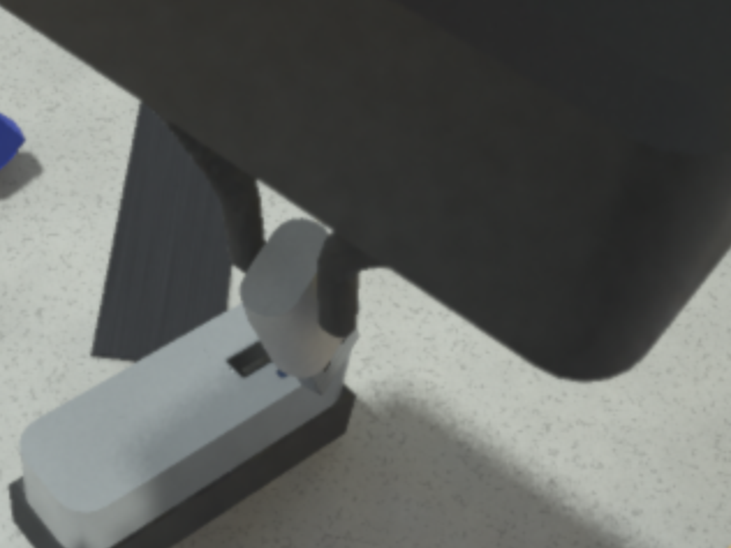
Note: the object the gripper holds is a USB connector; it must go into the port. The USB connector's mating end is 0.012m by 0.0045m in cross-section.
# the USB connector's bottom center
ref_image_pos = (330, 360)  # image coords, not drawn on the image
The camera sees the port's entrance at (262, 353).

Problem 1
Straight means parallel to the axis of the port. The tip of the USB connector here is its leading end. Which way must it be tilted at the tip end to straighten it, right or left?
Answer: left
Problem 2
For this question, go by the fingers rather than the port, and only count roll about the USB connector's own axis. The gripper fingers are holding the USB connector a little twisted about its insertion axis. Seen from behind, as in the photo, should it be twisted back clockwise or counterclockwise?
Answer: Clockwise
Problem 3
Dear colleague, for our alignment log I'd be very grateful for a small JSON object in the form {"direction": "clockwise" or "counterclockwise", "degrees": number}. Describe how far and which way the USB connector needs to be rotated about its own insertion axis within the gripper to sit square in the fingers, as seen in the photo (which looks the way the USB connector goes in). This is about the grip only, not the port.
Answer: {"direction": "clockwise", "degrees": 7}
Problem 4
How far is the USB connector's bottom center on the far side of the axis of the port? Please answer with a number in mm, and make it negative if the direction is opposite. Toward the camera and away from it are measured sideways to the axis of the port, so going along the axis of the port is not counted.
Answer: -2.8
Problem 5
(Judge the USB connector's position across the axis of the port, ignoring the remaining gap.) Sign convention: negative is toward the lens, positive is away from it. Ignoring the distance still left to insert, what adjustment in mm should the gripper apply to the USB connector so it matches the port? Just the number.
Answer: 2.8
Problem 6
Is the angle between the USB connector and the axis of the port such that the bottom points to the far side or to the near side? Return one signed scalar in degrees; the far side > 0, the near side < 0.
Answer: +18
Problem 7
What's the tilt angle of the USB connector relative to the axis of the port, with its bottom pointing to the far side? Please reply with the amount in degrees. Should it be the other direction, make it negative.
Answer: +18
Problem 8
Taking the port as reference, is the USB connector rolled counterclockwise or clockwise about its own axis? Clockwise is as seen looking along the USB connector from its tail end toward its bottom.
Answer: Counterclockwise
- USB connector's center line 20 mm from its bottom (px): (304, 307)
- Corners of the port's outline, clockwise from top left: (225, 360), (281, 327), (299, 345), (243, 379)
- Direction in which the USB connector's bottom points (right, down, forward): [0.28, 0.36, 0.89]
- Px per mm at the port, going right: 5.9
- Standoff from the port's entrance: 5.3 mm
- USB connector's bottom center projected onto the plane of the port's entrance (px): (325, 379)
